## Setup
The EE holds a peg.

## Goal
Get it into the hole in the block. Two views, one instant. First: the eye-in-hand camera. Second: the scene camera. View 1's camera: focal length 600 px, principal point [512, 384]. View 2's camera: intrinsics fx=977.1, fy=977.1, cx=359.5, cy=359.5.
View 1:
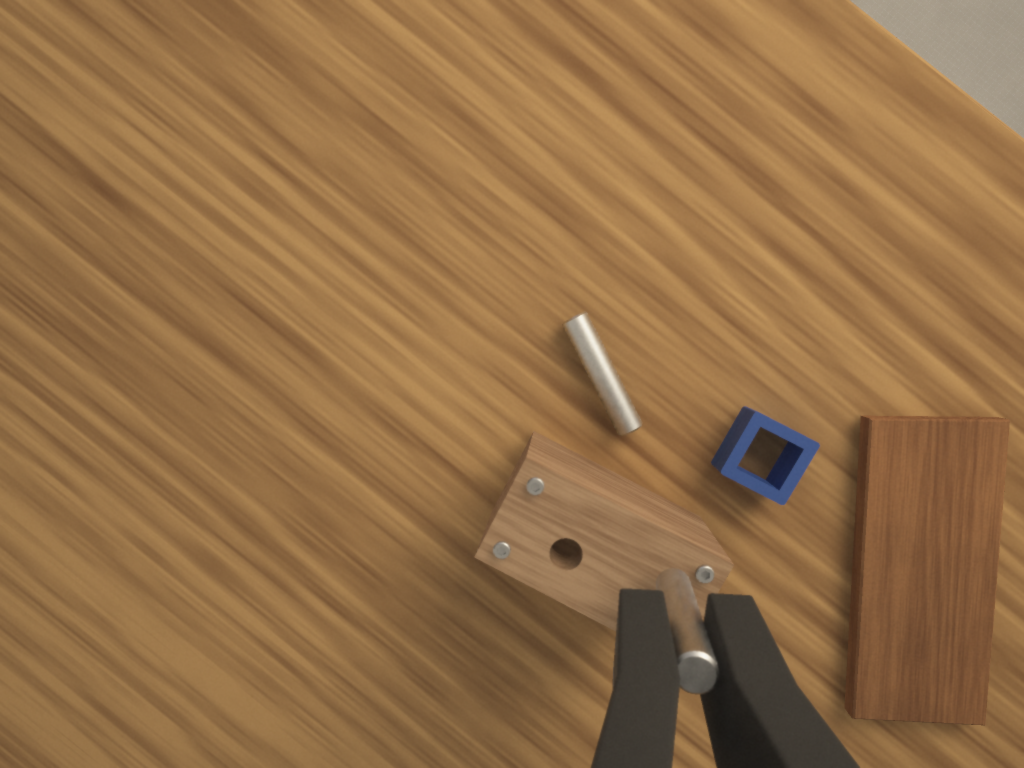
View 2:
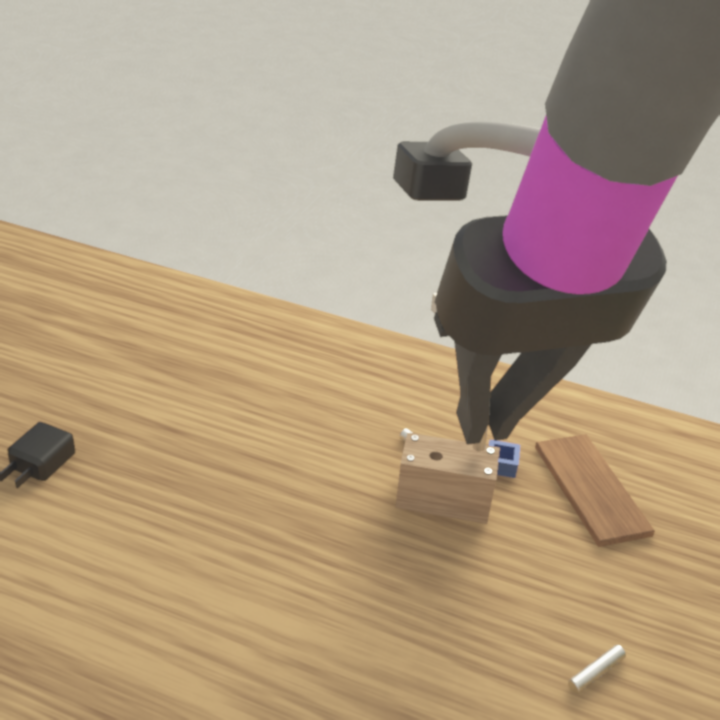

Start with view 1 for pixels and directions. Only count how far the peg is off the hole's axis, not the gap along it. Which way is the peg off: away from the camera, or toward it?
away
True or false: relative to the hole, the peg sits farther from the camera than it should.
True
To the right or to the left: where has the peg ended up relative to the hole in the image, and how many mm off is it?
To the right, 24.8 mm
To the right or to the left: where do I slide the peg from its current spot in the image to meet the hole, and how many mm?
To the left, 24.8 mm
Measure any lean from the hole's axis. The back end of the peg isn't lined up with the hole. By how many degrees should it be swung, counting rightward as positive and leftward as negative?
+4°
